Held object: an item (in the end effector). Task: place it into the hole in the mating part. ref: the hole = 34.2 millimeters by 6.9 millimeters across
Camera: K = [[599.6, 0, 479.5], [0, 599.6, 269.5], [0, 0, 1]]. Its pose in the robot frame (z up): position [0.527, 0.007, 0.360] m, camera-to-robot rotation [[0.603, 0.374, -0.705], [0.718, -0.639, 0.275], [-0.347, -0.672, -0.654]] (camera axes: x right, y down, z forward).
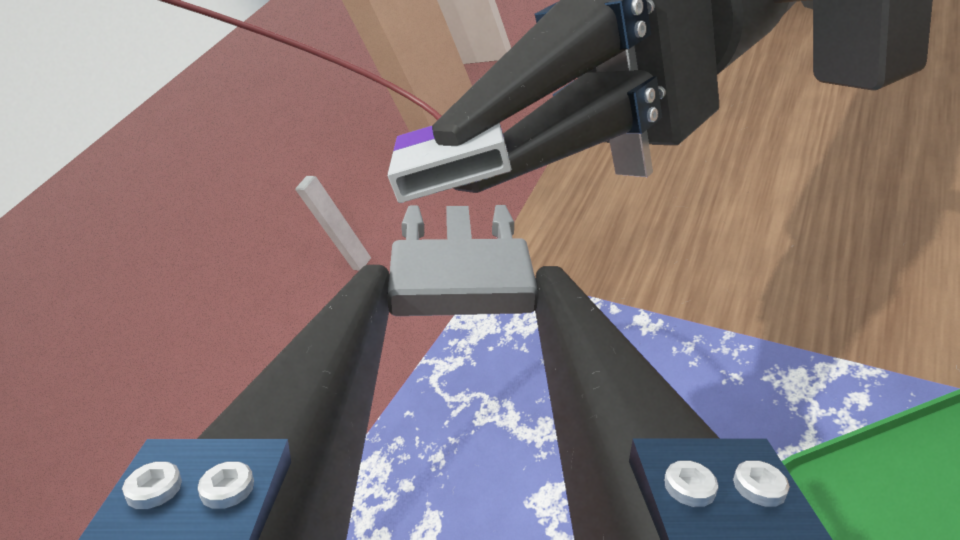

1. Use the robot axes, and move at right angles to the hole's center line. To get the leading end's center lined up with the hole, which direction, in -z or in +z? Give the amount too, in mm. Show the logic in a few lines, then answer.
Move right ≈ -2.3 mm, along [0.57, 0.74, -0.37]
Move away from the camera ≈ -7.8 mm, along [-0.04, -0.42, -0.91]
z: -2.3 × -0.37 + -7.8 × -0.91 = 7.9 mm
=> +z, 7.9 mm

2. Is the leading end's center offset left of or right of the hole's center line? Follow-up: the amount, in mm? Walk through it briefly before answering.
Leading end at (457, 213), hole at (449, 173)
Gap along the axis ≈ 13.0 mm
Pushed straight in, it lands at (456, 195)
Its miss has a component of 7.1 px right
Scale that way ≈ 3.14 px/mm
Offset = 7.1 / 3.14 = 2.3 mm
=> right, 2.3 mm

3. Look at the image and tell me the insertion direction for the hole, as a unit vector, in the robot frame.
[-0.82, 0.53, -0.21]

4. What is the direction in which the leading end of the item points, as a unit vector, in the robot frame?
[-0.83, 0.55, -0.12]

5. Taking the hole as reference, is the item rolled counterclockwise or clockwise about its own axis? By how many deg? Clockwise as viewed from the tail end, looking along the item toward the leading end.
clockwise, 17°

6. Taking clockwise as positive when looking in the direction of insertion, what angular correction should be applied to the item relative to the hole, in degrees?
-17°

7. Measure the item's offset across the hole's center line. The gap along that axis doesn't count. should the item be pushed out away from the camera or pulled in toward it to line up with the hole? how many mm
pulled in toward the camera, 7.8 mm

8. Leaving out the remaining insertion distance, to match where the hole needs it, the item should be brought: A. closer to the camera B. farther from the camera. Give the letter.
A

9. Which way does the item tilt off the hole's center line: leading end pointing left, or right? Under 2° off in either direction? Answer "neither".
neither

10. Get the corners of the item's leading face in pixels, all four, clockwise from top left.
(407, 205), (506, 204), (505, 220), (408, 221)

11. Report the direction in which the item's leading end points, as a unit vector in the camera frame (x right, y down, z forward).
[-0.07, -0.58, 0.81]

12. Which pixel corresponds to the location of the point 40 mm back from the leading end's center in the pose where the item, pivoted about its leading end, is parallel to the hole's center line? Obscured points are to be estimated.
(458, 282)
